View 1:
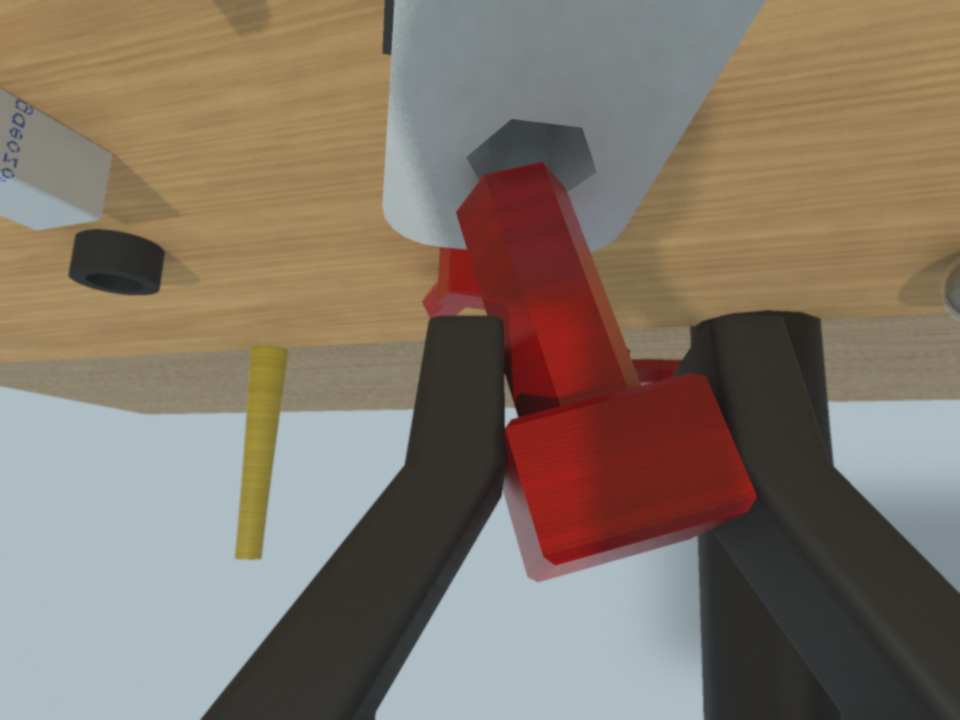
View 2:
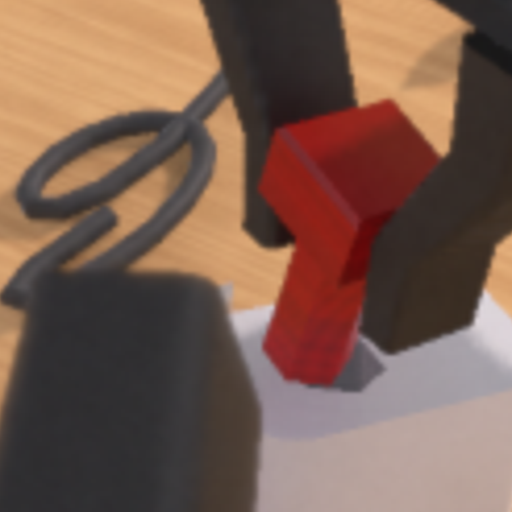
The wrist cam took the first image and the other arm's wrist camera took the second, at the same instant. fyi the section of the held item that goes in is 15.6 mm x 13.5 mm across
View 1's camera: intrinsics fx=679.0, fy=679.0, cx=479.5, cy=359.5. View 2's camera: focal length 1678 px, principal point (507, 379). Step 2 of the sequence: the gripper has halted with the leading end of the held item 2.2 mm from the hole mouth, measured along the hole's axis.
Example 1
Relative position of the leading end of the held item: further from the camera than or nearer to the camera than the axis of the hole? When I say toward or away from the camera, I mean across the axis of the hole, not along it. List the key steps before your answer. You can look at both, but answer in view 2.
View 2: leading end at (306, 352), hole at (335, 363)
View 1: leading end at (511, 199), hole at (532, 164)
Let g be the gap along the axis, d the offset away from view 2's camera, and s the offset to the right in view 2
s ≈ -5.2 mm
In view 2 it looks 1.1 mm out along the axis: 0.79 g + 0.61 d + 0.01 s = 1.1
In view 1 it looks 4.4 mm out along the axis: 0.77 g - 0.46 d - 0.45 s = 4.4
Solving: g = 2.1 mm, d = -0.9 mm
So: nearer
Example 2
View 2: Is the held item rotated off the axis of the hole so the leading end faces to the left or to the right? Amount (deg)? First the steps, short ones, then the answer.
Leading end at (306, 352)
30 mm back along its center line: (348, 236)
If it were straight, that would be at (323, 205)
The difference has a component of 28.4 px to the right
At about 6.34 px/mm, that's 28.4 / 6.34 = 4.5 mm
Its tail end leans asin(4.5 / 30) = 9° that way, so its leading end points to the left
So: left, 9°
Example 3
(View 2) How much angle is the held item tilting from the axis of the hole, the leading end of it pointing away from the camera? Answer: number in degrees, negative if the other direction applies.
13
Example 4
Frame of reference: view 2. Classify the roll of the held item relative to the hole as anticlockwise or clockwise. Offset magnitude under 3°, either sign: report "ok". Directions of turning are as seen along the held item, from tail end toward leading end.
anticlockwise
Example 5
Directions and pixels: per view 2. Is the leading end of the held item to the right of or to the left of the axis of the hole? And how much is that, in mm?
left, 5.2 mm
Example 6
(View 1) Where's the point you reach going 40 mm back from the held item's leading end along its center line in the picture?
(607, 481)
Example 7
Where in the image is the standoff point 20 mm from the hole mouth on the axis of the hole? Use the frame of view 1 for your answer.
(537, 298)
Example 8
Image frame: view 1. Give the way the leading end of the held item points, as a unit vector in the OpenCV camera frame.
[-0.26, -0.89, 0.37]
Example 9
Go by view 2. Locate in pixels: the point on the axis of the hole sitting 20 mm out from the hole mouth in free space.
(347, 268)
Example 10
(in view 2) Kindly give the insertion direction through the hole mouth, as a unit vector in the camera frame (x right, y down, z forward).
[-0.16, 0.78, 0.60]
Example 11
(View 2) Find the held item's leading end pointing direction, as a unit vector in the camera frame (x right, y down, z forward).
[-0.31, 0.61, 0.73]
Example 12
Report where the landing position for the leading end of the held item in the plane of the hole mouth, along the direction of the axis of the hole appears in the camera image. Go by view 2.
(305, 362)
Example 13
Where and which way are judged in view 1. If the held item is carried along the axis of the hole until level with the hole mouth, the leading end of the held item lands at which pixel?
(510, 186)
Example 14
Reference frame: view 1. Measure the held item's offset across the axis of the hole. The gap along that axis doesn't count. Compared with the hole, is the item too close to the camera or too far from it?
Too far
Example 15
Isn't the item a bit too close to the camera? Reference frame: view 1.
No
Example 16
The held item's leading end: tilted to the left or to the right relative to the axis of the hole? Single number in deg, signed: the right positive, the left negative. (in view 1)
-15
